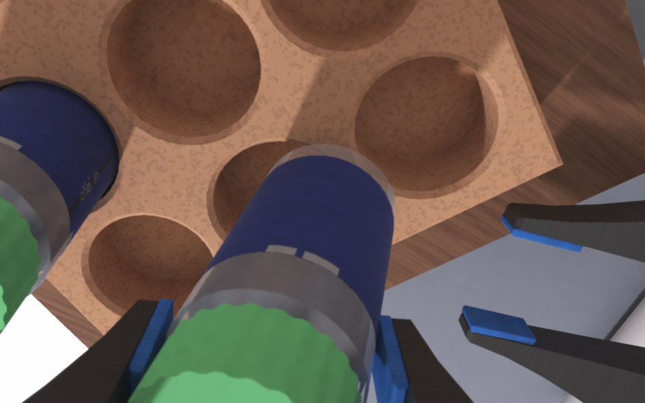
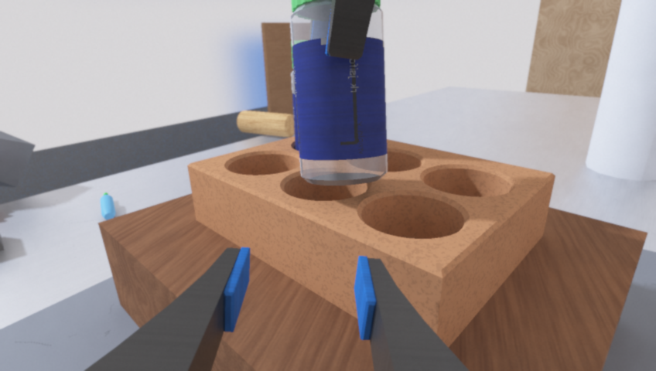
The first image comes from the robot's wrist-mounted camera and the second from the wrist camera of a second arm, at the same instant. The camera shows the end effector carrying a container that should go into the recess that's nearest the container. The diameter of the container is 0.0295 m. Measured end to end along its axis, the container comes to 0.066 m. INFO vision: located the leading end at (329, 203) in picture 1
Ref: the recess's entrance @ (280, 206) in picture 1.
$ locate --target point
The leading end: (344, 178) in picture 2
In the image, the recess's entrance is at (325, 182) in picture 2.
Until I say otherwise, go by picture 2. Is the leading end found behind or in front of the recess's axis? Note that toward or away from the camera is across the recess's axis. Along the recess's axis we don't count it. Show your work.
Picture 2: leading end at (344, 178), recess at (325, 182)
Picture 1: leading end at (329, 203), recess at (280, 206)
Let g be the gap along the axis, d the offset away from picture 2's camera, and s the offset to the right in picture 2
s ≈ 6.6 mm
In picture 2 it looks 1.1 mm out along the axis: 0.93 g + 0.37 d - 0.01 s = 1.1
In picture 1 it looks 10.6 mm across the axis (right is positive): -0.99 d + 0.17 s = 10.6
Solving: g = 5.1 mm, d = -9.6 mm
Answer: In front

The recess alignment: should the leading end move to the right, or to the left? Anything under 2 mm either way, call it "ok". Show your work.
Leading end at (344, 178), recess at (325, 182)
Gap along the axis ≈ 5.1 mm
Pushed straight in, it lands at (344, 192)
Its miss has a component of 18.4 px to the right
Scale that way ≈ 2.78 px/mm
Offset = 18.4 / 2.78 = 6.6 mm
Answer: Left

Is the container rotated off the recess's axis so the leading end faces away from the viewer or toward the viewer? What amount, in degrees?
Toward, 11°

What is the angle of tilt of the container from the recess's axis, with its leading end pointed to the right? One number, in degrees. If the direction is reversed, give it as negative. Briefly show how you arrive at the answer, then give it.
Leading end at (344, 178)
30 mm back along its center line: (340, 88)
If it were straight, that would be at (343, 89)
The difference has a component of 3.4 px to the left
At about 3.11 px/mm, that's 3.4 / 3.11 = 1.1 mm
Its back end leans asin(1.1 / 30) = 2° that way, so its leading end points to the right
Answer: 2

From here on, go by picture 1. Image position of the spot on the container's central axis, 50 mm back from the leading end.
(268, 363)

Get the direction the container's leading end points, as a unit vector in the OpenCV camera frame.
[0.19, -0.46, 0.87]

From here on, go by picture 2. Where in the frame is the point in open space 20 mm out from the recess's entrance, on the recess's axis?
(324, 129)

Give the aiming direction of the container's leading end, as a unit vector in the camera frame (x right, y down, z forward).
[0.05, 0.98, 0.18]

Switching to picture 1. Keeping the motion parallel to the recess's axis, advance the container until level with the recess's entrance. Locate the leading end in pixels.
(328, 192)

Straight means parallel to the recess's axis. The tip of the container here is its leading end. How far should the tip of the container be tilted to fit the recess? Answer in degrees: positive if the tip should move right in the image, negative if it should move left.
-12°

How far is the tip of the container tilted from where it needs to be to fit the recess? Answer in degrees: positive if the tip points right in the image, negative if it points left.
+12°
